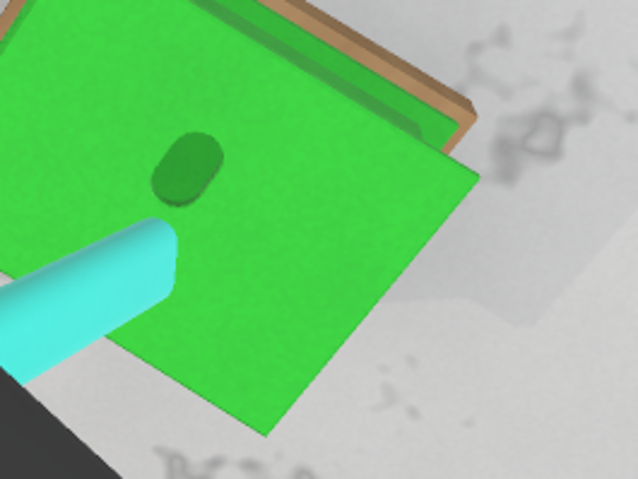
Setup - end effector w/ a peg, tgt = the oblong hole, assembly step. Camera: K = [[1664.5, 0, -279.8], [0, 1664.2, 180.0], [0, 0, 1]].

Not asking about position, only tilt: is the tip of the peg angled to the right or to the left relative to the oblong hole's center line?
right
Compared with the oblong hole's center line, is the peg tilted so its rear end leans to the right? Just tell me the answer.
no
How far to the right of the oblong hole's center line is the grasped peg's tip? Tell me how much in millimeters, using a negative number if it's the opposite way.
-2
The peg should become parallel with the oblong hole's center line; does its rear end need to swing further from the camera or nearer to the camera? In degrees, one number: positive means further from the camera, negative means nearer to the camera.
9
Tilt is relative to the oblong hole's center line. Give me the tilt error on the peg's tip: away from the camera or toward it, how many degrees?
Away from the camera, 9°
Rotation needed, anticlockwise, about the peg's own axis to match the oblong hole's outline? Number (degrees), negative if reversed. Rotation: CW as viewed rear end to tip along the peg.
-30
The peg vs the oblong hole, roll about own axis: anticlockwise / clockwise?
anticlockwise
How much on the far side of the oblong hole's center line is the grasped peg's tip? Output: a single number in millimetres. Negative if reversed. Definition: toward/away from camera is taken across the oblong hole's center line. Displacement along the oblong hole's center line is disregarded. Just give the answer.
-1
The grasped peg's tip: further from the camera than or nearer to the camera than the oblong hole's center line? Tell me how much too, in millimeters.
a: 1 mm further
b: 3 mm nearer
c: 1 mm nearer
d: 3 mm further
c
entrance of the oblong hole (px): [186, 170]
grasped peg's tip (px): [152, 259]
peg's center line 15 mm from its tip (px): [89, 293]
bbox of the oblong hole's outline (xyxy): [150, 133, 222, 207]
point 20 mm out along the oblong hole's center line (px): [179, 240]
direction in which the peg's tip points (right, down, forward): [0.54, -0.14, 0.83]
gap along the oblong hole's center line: 29 mm
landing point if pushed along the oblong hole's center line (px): [166, 157]
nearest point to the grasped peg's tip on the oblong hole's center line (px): [176, 275]
